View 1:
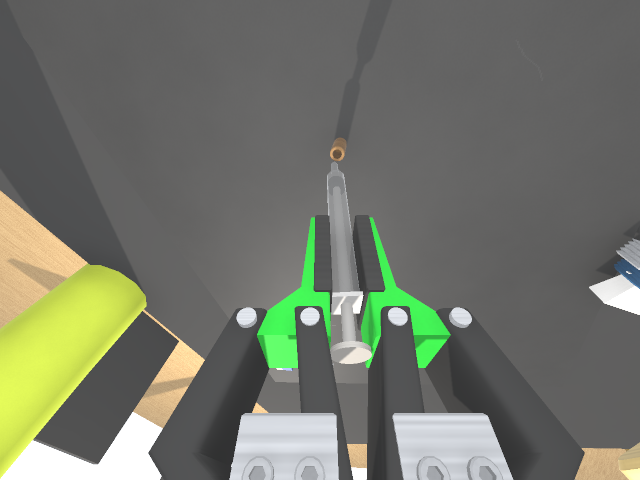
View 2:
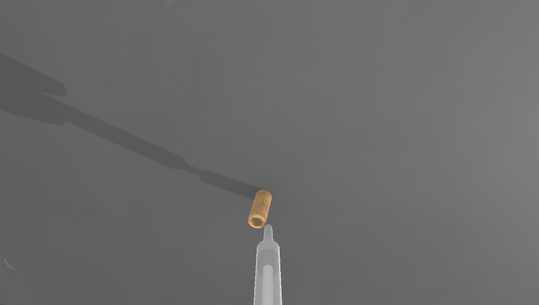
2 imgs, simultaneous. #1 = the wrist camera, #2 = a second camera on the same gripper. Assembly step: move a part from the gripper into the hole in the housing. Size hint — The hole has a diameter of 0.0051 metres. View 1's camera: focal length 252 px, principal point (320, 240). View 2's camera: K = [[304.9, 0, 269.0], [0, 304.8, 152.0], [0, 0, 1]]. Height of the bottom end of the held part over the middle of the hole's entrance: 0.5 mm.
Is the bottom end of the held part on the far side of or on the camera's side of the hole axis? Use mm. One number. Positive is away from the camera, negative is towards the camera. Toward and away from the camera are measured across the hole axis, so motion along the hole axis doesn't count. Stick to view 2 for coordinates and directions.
0.8

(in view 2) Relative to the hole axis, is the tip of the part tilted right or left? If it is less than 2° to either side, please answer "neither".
Left

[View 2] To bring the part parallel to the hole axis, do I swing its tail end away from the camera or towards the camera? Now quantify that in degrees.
Away, 9°

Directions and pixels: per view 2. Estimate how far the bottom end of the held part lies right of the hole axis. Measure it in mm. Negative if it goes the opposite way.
5.7
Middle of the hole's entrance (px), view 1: (337, 154)
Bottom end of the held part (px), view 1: (334, 164)
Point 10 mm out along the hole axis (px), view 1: (335, 160)
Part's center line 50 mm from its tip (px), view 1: (339, 221)
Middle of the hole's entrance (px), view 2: (256, 222)
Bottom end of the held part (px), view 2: (268, 227)
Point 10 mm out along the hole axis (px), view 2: (251, 238)
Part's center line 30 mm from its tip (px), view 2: (268, 277)
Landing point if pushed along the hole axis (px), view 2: (268, 226)
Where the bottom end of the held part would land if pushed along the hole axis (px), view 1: (334, 164)

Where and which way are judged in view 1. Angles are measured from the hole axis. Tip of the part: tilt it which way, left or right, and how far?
10° to the right

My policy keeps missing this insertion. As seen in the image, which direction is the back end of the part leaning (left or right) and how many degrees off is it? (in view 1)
Right, 10 degrees
